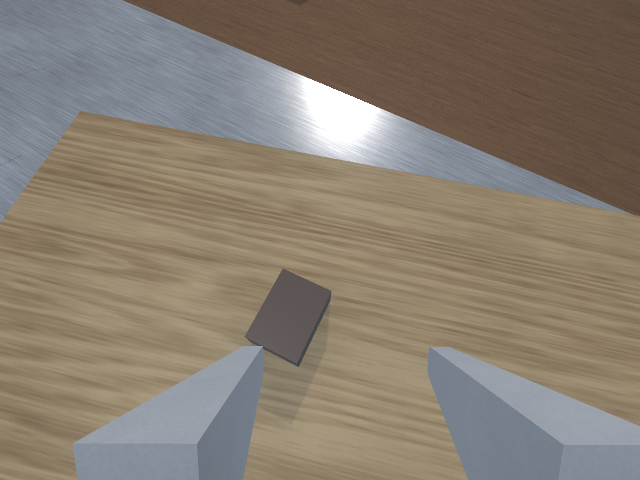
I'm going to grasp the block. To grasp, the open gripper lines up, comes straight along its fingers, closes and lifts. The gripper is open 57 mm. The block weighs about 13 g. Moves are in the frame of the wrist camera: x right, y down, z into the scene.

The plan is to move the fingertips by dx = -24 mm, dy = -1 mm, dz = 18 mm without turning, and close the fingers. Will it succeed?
No

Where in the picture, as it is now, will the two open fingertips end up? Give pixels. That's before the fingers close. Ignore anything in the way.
(210, 341) and (353, 341)

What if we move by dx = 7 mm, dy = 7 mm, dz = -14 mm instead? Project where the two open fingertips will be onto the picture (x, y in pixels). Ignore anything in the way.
(277, 399) and (464, 399)

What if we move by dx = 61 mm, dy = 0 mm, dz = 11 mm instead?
(429, 349) and (580, 349)

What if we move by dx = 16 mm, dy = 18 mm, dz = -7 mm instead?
(307, 420) and (481, 420)

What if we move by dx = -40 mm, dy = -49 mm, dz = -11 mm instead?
(131, 215) and (313, 216)

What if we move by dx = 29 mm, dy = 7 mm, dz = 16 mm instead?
(343, 362) and (487, 363)

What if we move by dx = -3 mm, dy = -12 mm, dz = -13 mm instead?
(247, 333) and (431, 334)
